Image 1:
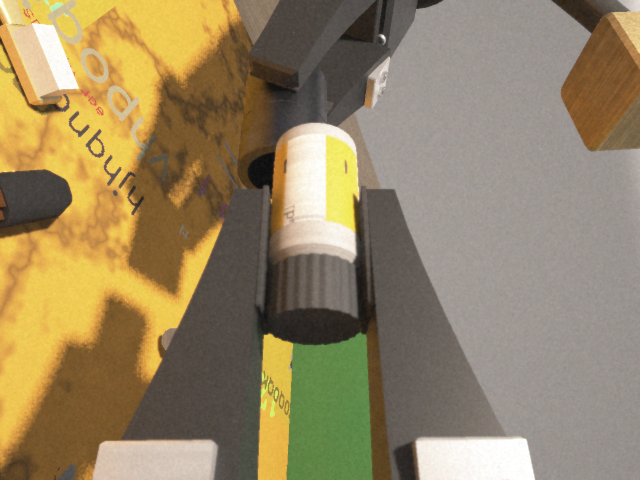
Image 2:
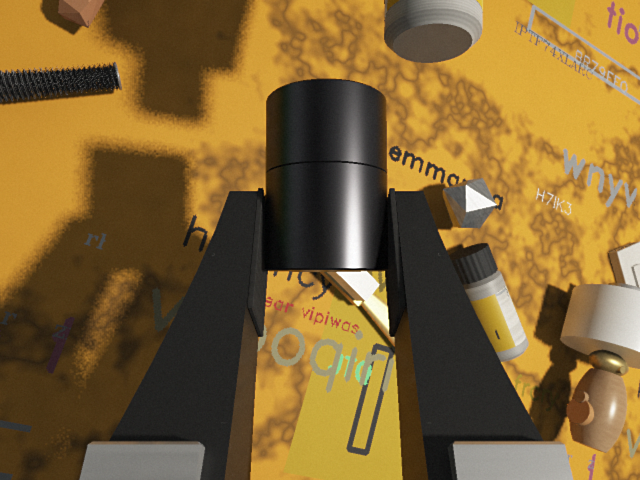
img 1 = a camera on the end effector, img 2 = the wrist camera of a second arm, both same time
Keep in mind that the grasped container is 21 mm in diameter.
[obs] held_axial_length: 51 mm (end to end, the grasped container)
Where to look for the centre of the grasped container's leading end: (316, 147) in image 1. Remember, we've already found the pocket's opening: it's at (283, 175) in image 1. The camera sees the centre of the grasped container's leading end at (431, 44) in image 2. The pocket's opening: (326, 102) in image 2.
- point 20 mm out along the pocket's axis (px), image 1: (280, 229)
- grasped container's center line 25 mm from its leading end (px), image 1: (315, 225)
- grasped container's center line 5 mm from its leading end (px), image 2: (432, 23)
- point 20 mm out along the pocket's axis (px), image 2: (326, 22)
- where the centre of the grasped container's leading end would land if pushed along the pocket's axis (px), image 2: (432, 85)
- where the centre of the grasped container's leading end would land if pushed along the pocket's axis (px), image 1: (316, 122)
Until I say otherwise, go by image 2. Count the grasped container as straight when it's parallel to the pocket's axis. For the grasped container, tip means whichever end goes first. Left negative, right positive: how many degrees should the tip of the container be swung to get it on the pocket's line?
2°
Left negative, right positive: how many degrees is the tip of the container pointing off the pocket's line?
-2°
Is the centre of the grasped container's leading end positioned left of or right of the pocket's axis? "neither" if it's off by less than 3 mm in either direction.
right
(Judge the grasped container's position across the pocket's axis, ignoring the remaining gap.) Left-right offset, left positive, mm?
-24.1 mm
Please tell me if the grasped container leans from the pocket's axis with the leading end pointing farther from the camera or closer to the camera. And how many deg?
1 degree closer
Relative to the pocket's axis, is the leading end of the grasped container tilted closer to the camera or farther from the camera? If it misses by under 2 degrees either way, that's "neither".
neither
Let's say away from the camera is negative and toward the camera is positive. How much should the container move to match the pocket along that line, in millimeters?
-7.8 mm
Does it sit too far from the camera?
No.
